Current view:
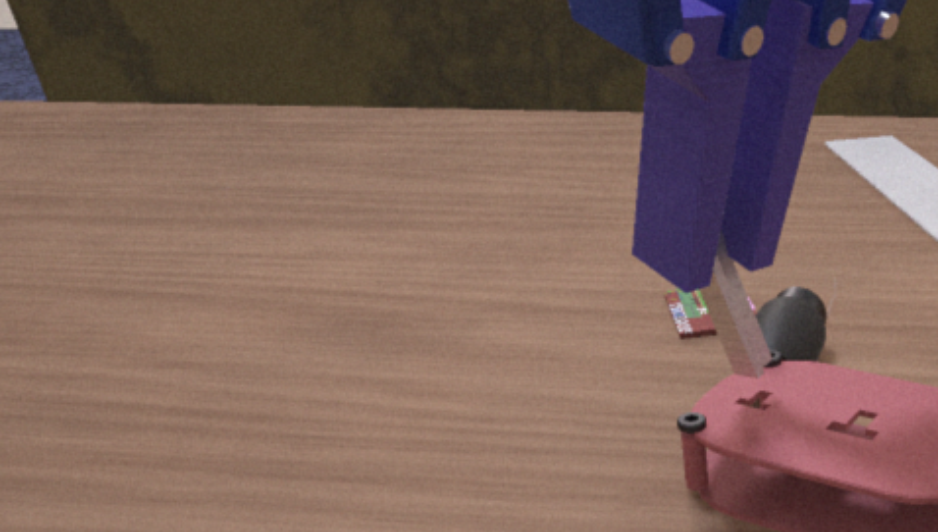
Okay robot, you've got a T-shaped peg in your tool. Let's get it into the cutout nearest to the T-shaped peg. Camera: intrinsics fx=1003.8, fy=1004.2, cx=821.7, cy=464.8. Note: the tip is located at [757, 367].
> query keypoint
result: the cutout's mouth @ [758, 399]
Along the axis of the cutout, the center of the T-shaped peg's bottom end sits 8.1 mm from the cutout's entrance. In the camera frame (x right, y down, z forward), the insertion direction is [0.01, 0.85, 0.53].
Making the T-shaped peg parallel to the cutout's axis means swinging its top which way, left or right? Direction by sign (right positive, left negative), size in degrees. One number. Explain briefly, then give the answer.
Tip at [757, 367]
20 mm back along its center line: [723, 285]
If it were straight, that would be at [753, 279]
The difference has a component of 29.7 px left
At about 4.9 px/mm, that's 29.7 / 4.9 = 6.1 mm
Its top leans asin(6.1 / 20) = 18° that way, so its tip points right
Answer: +18
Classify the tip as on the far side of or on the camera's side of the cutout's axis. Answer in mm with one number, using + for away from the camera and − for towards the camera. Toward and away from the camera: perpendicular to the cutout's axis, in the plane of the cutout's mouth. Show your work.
Tip at [757, 367], cutout at [758, 399]
Gap along the axis ≈ 8.1 mm
Pushed straight in, it lands at [758, 400]
Its miss has a component of 1.4 px towards the camera
Scale that way ≈ 2.17 px/mm
Offset = 1.4 / 2.17 = 0.6 mm
Answer: -0.6
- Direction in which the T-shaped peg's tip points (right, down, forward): [0.31, 0.78, 0.54]
